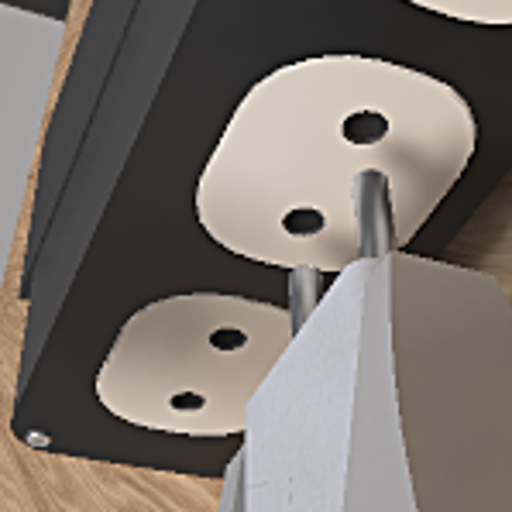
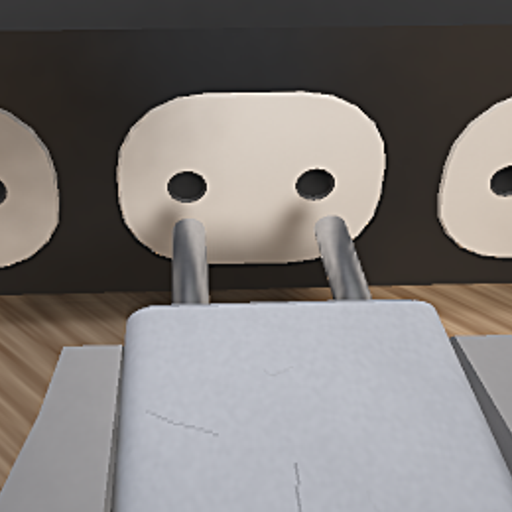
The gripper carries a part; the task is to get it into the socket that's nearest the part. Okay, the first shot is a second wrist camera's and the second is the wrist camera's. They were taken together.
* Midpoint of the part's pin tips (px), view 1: (335, 227)
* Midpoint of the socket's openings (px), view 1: (333, 177)
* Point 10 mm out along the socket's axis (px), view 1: (338, 235)
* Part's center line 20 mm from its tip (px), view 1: (348, 363)
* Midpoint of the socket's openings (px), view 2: (251, 186)
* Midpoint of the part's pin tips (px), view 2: (259, 226)
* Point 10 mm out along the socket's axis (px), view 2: (259, 234)
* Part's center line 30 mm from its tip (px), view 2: (299, 458)
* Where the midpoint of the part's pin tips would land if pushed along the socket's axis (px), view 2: (251, 184)
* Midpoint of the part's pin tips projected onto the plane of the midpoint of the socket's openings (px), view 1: (331, 176)

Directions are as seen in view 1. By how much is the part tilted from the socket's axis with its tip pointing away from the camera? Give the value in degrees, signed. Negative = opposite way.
0

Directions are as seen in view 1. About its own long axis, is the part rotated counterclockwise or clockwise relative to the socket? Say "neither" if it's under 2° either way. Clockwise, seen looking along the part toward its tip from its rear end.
neither
